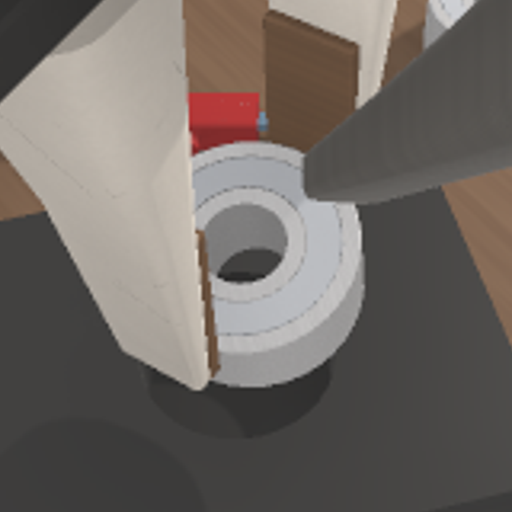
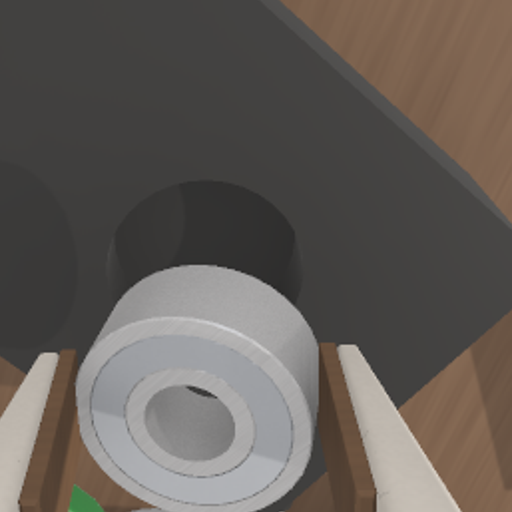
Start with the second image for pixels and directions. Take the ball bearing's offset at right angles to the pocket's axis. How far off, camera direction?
4.3 mm too far from the camera.
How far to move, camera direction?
4.3 mm toward the camera.
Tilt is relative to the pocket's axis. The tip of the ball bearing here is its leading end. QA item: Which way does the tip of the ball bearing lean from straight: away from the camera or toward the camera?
The tip leans 2° toward the camera.
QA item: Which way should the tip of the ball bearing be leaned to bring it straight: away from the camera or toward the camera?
The tip should be leaned 2° away from the camera.
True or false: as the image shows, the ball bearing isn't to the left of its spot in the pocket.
True
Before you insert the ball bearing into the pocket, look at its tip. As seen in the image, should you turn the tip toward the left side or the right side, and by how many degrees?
The left side, 12 degrees
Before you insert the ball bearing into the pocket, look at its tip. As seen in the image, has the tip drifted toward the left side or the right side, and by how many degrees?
The right side, 12 degrees
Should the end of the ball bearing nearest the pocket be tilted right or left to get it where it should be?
left
